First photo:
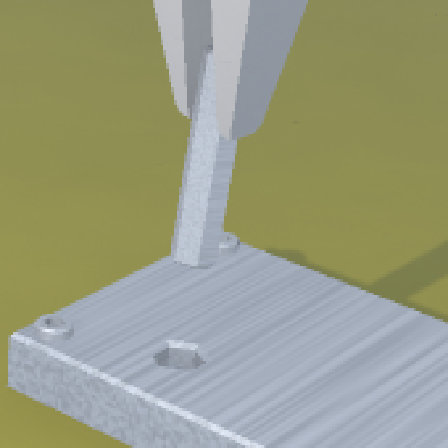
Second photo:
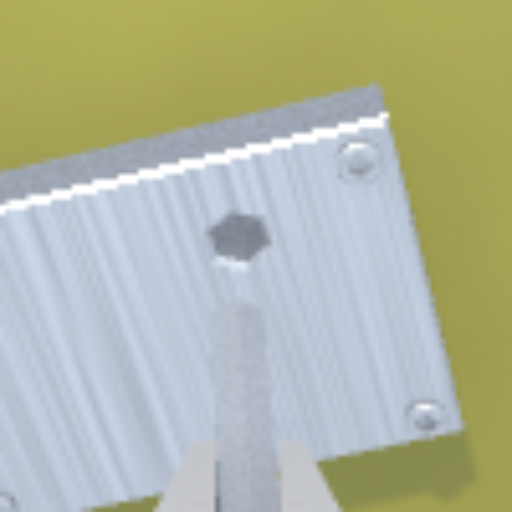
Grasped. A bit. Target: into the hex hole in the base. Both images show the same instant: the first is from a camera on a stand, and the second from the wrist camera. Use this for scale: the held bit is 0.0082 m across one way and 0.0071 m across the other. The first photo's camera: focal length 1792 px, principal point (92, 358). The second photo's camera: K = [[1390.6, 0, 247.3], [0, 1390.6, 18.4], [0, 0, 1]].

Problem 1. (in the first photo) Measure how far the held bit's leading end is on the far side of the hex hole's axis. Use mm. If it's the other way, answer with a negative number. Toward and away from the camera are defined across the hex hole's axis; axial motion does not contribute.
0

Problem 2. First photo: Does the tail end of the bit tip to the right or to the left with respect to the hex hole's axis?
right

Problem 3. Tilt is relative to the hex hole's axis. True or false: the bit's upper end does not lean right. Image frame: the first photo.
false

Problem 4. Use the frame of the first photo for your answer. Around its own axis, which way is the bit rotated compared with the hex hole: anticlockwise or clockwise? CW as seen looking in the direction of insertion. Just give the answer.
clockwise

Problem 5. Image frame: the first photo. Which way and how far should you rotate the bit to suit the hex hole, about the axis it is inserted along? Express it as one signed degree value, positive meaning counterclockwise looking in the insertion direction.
+15°

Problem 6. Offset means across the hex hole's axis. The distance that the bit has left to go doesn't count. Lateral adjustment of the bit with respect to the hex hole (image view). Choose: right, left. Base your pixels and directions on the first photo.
Left

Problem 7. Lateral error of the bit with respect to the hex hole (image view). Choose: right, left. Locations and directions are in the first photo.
Right

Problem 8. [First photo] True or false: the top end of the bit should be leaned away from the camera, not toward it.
False

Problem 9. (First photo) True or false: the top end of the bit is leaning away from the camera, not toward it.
True

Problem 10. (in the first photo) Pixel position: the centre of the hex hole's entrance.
(179, 354)

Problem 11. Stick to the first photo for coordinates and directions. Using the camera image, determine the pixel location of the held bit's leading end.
(192, 260)

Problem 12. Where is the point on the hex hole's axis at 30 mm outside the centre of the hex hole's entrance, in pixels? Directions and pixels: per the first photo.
(194, 194)

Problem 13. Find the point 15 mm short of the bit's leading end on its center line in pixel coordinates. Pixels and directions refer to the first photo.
(207, 175)

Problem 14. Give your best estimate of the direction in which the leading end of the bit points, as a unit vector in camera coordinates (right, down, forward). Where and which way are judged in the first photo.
[-0.13, 0.91, 0.40]

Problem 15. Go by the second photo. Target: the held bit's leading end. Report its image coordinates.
(237, 318)

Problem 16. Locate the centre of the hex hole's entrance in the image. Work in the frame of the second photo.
(239, 241)

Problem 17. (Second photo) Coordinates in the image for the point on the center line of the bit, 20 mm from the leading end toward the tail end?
(244, 430)

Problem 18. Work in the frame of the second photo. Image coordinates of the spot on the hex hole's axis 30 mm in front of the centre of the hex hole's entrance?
(241, 371)

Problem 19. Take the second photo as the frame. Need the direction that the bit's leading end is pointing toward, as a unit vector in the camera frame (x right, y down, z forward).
[-0.05, -0.52, 0.85]

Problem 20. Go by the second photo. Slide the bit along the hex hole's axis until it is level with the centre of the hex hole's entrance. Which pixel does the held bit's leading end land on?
(236, 244)

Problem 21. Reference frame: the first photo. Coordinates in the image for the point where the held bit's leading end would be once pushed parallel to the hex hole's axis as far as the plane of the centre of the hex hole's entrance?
(183, 354)
